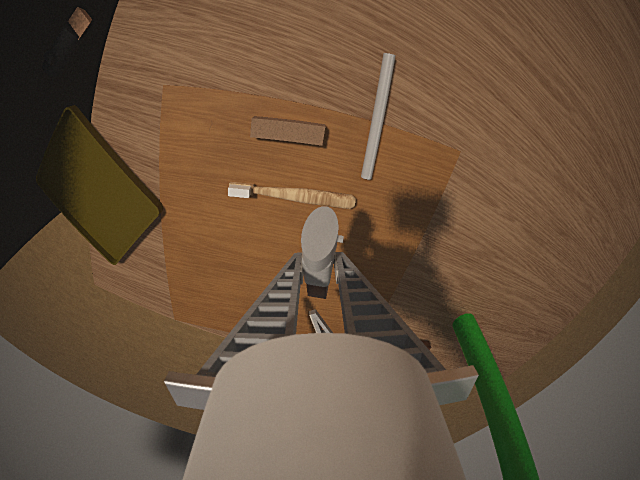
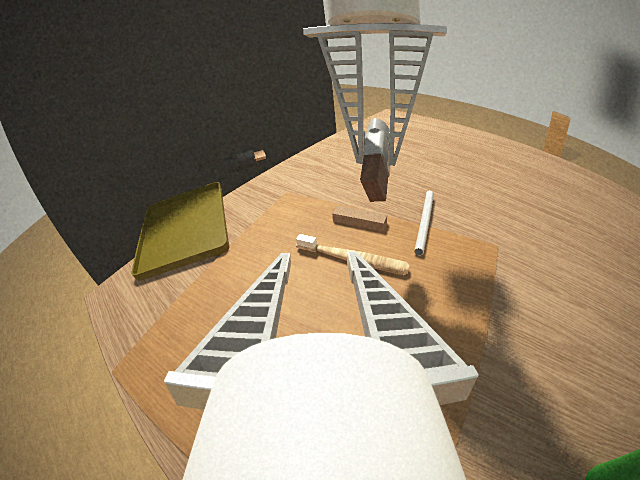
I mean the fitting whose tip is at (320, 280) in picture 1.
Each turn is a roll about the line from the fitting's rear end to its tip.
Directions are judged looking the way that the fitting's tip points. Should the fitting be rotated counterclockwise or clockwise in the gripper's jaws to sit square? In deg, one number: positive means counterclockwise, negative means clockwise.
11
